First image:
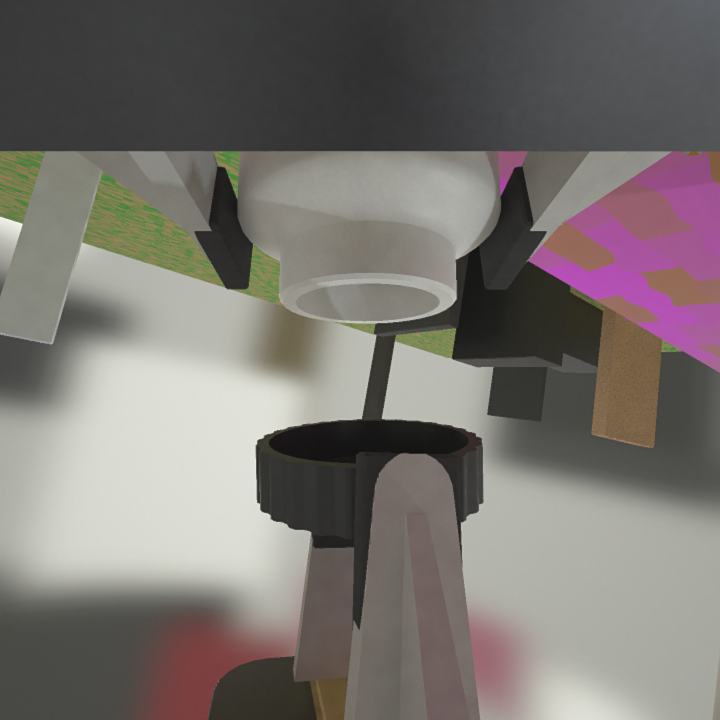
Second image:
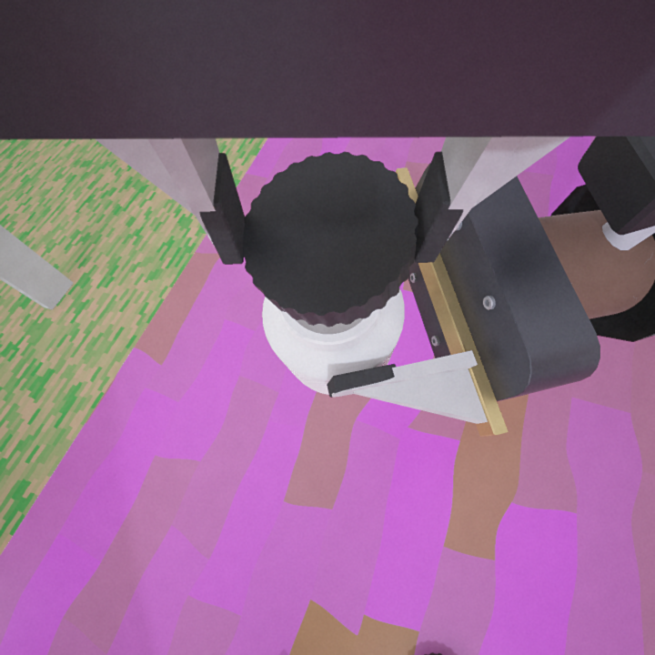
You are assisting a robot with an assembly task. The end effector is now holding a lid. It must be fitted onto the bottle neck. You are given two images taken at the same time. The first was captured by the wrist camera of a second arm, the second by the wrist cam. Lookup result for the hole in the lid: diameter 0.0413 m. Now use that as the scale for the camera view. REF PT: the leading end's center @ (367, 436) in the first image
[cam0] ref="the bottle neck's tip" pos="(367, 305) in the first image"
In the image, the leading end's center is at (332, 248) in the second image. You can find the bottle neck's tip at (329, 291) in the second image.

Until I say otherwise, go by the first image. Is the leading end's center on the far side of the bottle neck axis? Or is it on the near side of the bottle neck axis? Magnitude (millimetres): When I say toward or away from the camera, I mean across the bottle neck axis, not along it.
near side, 3 mm
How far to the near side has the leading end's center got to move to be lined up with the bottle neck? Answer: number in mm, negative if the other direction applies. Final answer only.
-3
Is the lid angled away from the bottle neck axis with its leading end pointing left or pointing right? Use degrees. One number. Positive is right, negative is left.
-1
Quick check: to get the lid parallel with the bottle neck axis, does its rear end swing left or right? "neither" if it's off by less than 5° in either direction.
neither
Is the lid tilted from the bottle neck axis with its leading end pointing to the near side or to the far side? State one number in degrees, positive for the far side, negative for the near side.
-8
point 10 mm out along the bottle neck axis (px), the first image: (367, 348)
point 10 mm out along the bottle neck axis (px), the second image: (327, 279)
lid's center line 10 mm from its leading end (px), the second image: (325, 230)
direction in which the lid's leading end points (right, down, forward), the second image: [0.21, 0.25, 0.95]
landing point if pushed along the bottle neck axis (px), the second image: (336, 289)
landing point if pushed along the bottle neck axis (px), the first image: (367, 302)
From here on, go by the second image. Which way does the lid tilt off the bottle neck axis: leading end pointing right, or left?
right
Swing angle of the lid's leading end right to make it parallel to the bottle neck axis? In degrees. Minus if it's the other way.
-7
